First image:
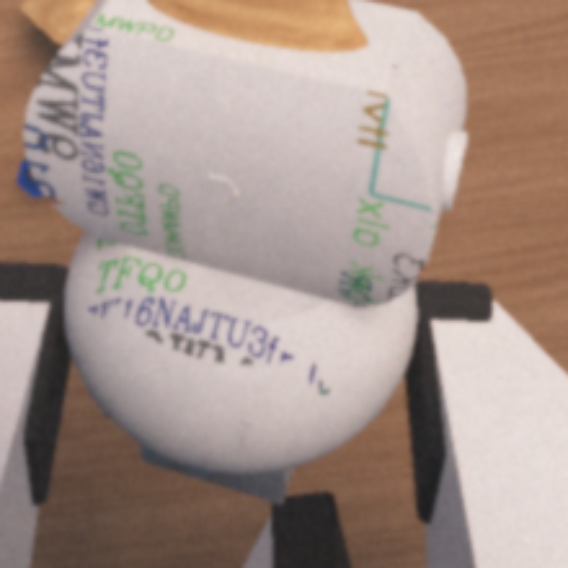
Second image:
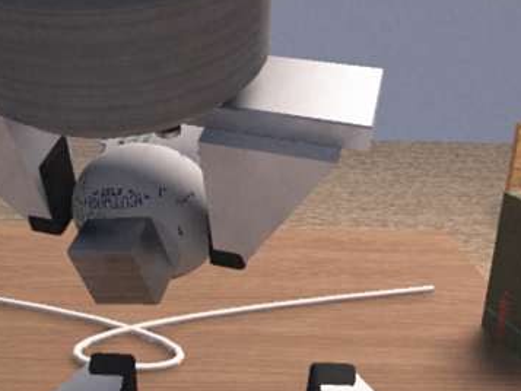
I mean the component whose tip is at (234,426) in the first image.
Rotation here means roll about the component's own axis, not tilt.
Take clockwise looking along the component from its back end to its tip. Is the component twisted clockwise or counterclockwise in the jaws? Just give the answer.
Clockwise
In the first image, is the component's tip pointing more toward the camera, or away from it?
Away
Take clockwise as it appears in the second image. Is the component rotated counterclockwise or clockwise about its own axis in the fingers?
Counterclockwise
